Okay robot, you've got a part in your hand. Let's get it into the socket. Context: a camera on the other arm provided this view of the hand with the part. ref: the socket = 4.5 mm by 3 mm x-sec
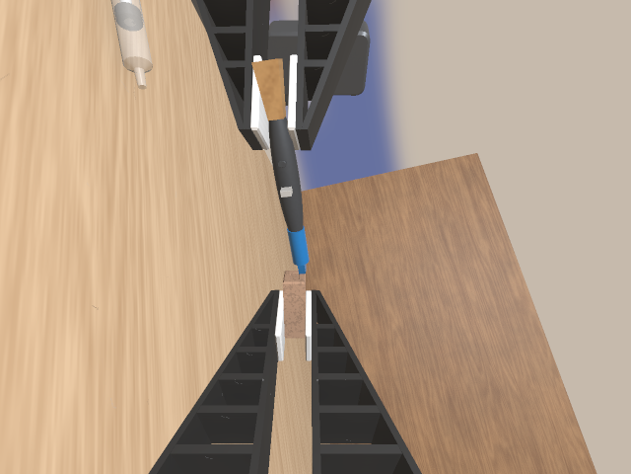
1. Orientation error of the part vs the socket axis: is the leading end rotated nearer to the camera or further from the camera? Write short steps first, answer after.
If it were straight, the part would be seen about 62° from end-on
It's seen about 55° from end-on
Its back end leans 62 - 55 = 7° nearer to the camera, so its leading end points further from the camera
=> further

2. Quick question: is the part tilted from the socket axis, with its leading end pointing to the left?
no
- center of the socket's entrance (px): x=294, y=276
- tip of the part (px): x=302, y=270
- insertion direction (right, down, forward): [0.00, 0.93, 0.37]
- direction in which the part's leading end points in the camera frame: [0.12, 0.86, 0.50]
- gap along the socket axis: 1.5 mm
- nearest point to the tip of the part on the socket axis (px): x=294, y=272
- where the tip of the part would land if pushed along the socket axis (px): x=302, y=274
